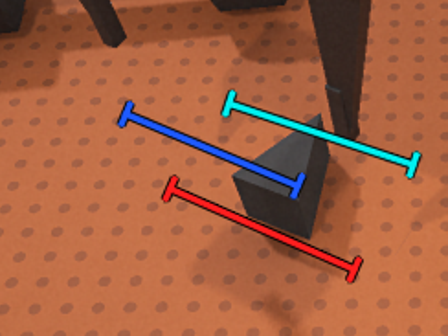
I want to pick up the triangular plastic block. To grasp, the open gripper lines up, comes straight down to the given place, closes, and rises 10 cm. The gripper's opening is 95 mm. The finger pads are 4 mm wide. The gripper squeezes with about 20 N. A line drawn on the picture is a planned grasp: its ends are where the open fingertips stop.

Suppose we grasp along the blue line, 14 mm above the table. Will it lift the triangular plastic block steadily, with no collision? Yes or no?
No
